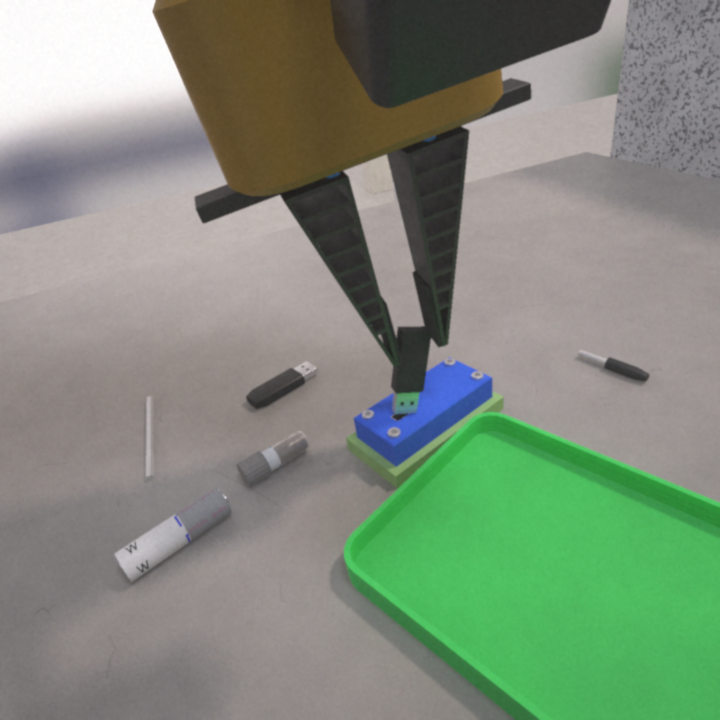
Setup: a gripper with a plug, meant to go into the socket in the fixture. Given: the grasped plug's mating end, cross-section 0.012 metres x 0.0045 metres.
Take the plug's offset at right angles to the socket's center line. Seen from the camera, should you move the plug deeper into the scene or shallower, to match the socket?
Deeper

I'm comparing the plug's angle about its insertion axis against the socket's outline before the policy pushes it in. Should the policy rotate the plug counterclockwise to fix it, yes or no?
Yes.

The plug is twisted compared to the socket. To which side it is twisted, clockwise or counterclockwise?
Clockwise

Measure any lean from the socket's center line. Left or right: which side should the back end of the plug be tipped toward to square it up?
Left

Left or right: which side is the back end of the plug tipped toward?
Right

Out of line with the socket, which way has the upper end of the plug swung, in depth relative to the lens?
Away from the lens

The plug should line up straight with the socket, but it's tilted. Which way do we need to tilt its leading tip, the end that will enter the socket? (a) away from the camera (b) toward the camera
a
